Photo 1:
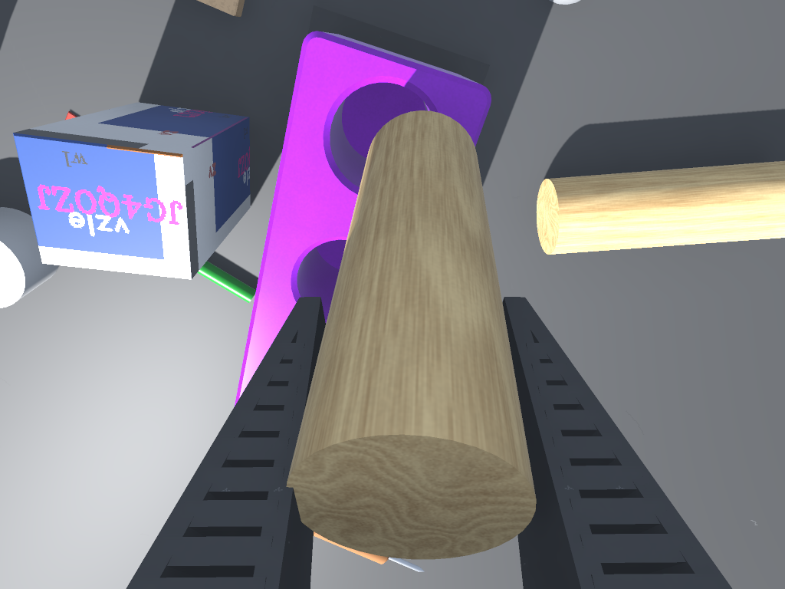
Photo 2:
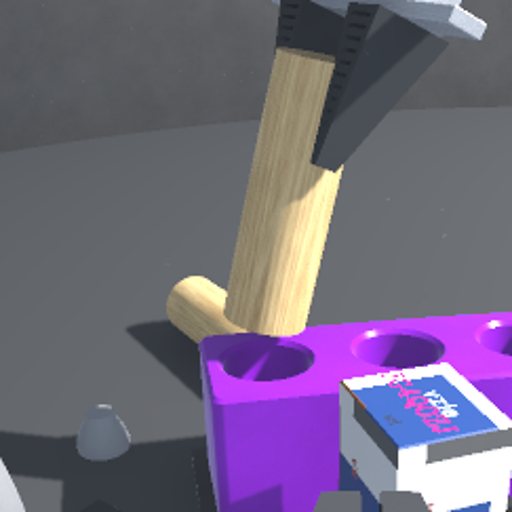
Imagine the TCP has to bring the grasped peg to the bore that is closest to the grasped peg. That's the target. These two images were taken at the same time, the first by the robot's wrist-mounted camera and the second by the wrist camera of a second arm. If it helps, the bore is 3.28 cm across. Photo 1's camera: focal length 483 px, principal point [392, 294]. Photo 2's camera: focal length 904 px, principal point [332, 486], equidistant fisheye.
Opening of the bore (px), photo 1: [383, 142]
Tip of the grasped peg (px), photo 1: [421, 166]
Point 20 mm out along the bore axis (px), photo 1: [383, 155]
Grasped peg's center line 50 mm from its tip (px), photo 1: [417, 271]
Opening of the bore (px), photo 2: [266, 358]
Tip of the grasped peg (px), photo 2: [264, 318]
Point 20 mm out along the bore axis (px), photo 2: [264, 309]
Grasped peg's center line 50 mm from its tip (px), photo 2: [291, 192]
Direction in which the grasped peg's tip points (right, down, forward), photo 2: [-0.22, 0.83, 0.51]
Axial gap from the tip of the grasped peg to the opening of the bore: 11.3 mm
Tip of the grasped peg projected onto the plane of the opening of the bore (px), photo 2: [265, 345]
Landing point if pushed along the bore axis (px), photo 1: [419, 157]
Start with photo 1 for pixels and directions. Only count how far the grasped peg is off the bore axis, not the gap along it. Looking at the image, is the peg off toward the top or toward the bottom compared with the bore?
It's off toward the bottom of the image.
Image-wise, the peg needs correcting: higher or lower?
Higher
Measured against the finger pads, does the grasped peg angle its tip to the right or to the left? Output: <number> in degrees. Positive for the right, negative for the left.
4
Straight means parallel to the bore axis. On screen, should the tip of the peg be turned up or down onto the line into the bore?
down
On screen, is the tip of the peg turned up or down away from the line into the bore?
up
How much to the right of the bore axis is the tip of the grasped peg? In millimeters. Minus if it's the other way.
10.9
